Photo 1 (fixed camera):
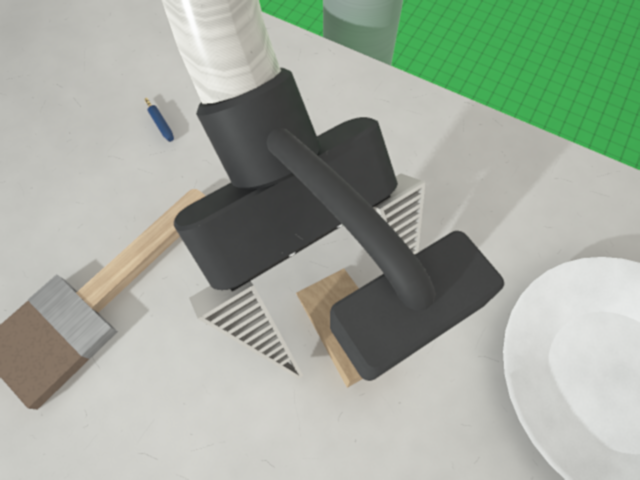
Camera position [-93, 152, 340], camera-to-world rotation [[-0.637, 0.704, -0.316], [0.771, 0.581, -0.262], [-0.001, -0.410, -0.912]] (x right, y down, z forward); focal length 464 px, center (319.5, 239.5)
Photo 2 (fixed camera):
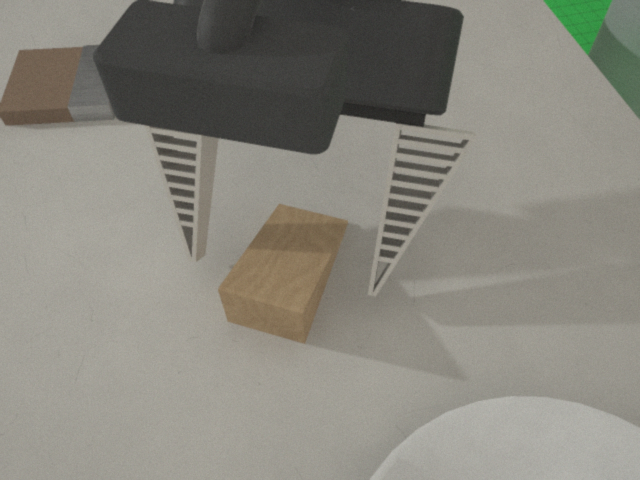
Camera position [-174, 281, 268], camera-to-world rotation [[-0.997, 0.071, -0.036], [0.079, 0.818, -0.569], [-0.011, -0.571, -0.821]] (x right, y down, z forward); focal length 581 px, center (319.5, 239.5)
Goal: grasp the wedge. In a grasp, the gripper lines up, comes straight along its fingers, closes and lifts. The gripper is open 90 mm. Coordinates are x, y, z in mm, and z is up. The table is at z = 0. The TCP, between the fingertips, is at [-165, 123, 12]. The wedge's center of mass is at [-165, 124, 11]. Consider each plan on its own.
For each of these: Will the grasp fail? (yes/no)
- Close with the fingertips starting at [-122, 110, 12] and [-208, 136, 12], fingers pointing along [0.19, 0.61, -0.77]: no
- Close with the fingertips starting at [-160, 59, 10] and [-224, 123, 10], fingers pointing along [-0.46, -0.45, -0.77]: yes
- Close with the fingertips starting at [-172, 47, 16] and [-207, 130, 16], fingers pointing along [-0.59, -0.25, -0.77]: yes
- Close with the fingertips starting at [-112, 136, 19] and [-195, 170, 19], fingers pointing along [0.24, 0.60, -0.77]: no
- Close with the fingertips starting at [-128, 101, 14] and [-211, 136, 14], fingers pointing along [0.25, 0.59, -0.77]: no
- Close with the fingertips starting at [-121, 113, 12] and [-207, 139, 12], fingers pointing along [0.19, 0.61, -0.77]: no
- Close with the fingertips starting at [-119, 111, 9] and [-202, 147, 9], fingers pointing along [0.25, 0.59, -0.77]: no
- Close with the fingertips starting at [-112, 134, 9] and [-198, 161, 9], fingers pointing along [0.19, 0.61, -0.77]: no
